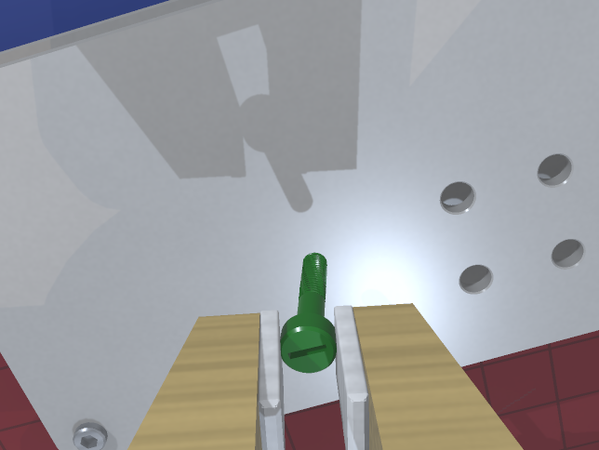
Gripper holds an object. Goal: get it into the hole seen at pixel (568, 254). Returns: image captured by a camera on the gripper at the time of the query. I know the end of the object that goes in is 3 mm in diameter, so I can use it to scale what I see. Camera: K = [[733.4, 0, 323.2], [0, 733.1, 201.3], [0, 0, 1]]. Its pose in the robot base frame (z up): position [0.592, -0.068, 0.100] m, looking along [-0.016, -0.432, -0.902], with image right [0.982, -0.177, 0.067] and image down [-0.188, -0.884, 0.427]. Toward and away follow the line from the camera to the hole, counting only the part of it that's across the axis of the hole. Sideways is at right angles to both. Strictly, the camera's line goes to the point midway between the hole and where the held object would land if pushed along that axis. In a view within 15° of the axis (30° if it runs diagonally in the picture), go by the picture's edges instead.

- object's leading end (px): (315, 262)
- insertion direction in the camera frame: [-0.07, -0.43, 0.90]
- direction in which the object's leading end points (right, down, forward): [0.03, -0.43, 0.90]
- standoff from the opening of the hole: 7.1 mm
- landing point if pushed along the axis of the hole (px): (311, 234)
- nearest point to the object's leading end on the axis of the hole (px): (589, 282)
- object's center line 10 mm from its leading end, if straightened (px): (320, 309)

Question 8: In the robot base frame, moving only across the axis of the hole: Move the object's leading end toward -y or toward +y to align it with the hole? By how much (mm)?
10.1 mm -y

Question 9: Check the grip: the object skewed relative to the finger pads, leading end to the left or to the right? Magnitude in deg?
6 deg right

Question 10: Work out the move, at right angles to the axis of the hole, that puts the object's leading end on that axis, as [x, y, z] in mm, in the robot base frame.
[33.0, -10.1, 0.0]

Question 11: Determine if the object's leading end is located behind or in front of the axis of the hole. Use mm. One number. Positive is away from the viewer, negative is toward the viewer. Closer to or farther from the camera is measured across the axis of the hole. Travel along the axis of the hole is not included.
-18.0

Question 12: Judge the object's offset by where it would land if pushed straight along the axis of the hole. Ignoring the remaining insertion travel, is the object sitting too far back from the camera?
No.

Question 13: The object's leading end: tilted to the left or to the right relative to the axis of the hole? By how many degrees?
5 deg right

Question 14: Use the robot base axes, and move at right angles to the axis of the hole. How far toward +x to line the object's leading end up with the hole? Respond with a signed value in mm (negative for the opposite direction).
+33.0
